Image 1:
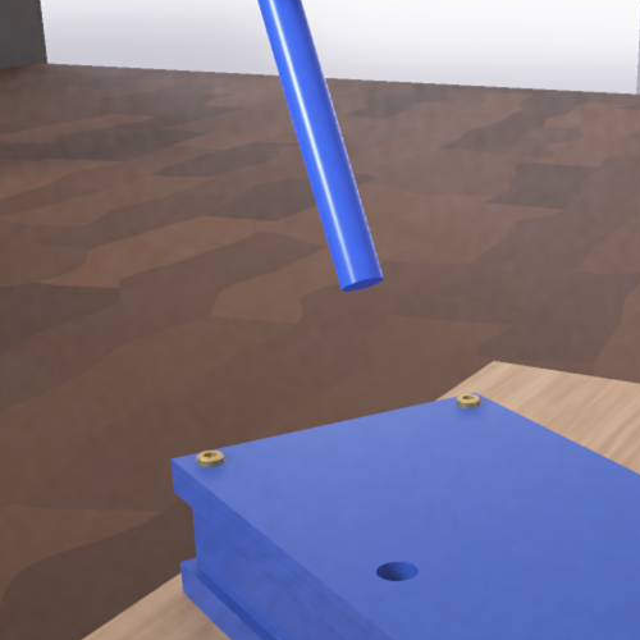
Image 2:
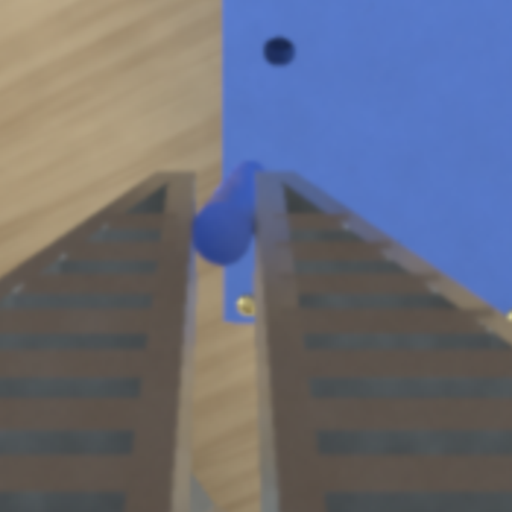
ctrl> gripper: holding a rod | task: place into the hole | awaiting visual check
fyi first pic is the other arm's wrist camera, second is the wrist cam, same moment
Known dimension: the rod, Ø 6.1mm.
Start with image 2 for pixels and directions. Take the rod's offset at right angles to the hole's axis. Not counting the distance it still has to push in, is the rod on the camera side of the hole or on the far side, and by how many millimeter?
On the camera side, 1.9 mm.
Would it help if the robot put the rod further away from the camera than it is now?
Yes
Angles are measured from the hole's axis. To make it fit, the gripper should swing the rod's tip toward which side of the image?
Left
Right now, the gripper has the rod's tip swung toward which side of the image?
Right
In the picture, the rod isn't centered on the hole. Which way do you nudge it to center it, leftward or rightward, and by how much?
Rightward, 3.7 mm
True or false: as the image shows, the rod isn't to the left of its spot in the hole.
False
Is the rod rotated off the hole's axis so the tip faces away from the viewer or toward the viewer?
away
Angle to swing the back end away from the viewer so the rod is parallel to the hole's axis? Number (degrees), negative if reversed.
30
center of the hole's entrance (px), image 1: (397, 571)
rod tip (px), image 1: (362, 284)
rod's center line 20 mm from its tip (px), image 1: (323, 150)
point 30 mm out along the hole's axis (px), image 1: (394, 389)
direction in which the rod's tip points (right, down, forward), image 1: [0.28, 0.96, -0.03]
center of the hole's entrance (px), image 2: (279, 51)
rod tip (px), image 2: (249, 180)
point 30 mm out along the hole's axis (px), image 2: (275, 136)
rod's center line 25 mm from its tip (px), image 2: (239, 199)
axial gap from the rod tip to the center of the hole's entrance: 45.7 mm
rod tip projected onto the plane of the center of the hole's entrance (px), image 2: (260, 41)
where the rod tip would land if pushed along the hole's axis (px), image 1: (370, 572)
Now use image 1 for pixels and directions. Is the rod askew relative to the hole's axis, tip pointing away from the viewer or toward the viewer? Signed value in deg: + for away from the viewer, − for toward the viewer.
-26
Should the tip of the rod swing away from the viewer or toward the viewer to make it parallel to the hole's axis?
away
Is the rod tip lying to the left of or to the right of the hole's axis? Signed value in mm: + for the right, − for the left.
-4.2
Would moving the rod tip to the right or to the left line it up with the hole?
right
